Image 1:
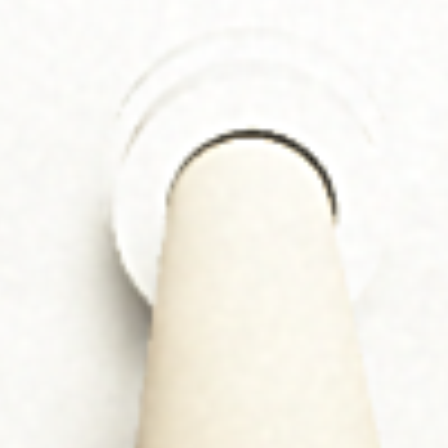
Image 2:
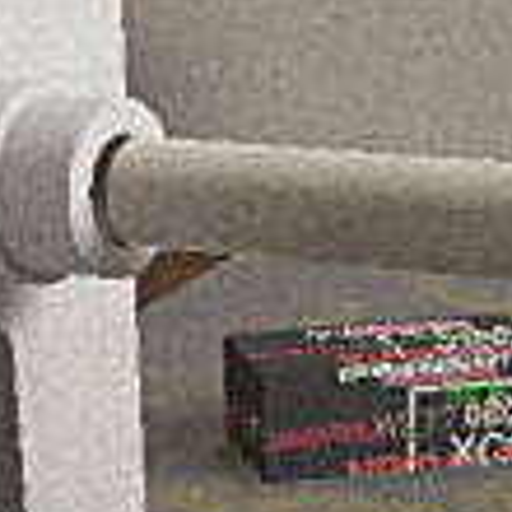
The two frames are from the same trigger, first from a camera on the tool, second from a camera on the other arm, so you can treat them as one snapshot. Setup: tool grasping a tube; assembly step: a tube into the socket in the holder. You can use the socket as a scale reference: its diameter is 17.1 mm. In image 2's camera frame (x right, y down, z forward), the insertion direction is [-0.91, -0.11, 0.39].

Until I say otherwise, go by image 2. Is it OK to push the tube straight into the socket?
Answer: Yes. It's lined up and straight, so push it straight in.
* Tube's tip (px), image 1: (248, 219)
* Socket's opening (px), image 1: (251, 213)
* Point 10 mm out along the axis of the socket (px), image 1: (252, 236)
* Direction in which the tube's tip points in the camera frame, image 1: [-0.04, -0.38, 0.92]
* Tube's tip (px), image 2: (137, 191)
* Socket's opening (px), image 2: (122, 189)
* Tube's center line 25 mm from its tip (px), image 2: (284, 203)
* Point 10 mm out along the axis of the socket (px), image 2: (179, 194)
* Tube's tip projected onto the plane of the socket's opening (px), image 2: (121, 189)
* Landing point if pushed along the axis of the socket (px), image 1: (248, 213)
